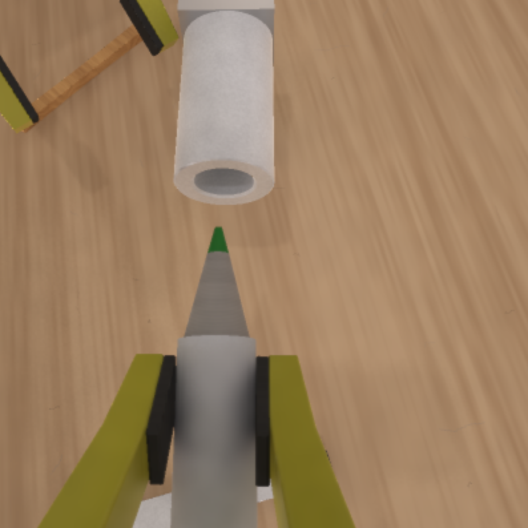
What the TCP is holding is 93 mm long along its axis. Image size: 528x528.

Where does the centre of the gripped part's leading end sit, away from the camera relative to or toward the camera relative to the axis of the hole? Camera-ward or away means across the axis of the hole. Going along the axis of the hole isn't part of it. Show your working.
Leading end at (218, 227), hole at (223, 184)
Gap along the axis ≈ 24.8 mm
Pushed straight in, it lands at (221, 129)
Its miss has a component of 54.3 px toward the camera
Scale that way ≈ 1.95 px/mm
Offset = 54.3 / 1.95 = 27.8 mm
Answer: toward
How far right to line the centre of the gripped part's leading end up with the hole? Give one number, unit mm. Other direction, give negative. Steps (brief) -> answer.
Leading end at (218, 227), hole at (223, 184)
Gap along the axis ≈ 24.8 mm
Pushed straight in, it lands at (221, 129)
Its miss has a component of 3.9 px left
Scale that way ≈ 3.97 px/mm
Offset = 3.9 / 3.97 = 1.0 mm
Answer: 1.0
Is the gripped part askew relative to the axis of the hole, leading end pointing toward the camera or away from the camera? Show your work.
If it were straight, the gripped part would be seen about 67° from end-on
It's seen about 74° from end-on
Its rear end leans 74 - 67 = 7° away from the camera, so its leading end points toward the camera
Answer: toward
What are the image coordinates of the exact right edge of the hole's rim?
(254, 184)
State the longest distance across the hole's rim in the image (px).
60
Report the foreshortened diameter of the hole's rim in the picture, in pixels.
28
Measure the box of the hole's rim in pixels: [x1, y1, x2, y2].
[193, 169, 254, 197]
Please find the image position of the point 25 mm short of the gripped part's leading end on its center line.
(216, 348)
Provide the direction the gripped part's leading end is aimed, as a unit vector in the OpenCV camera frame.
[0.00, -0.93, 0.38]
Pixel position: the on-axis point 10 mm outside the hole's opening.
(222, 217)
